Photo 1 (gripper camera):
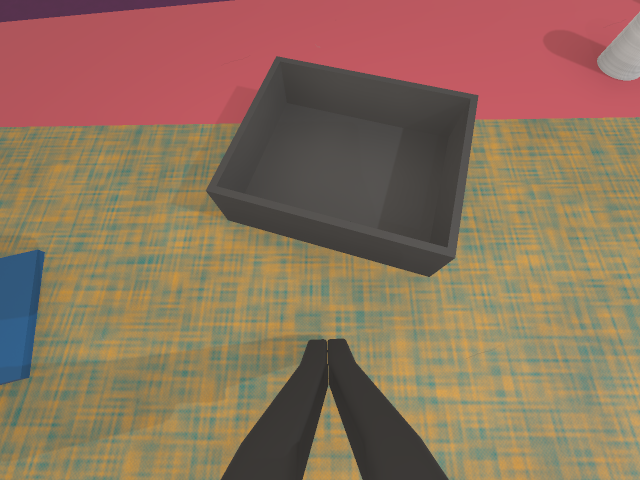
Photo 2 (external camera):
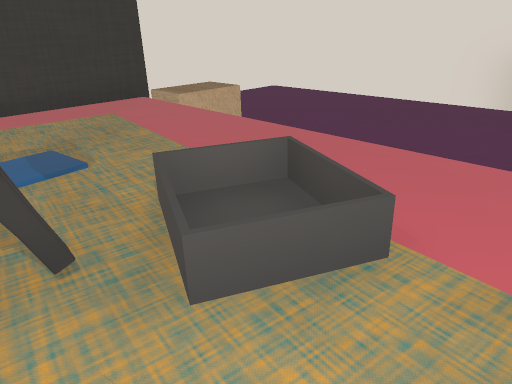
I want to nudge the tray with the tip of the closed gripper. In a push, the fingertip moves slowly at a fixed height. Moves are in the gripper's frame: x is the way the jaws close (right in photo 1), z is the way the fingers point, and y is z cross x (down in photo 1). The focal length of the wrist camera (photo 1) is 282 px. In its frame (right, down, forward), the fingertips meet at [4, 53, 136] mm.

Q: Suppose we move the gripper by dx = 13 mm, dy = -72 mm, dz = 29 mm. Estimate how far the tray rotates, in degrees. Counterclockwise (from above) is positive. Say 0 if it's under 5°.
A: 0

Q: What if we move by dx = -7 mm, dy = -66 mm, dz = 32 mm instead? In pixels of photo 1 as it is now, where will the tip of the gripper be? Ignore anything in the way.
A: [311, 218]
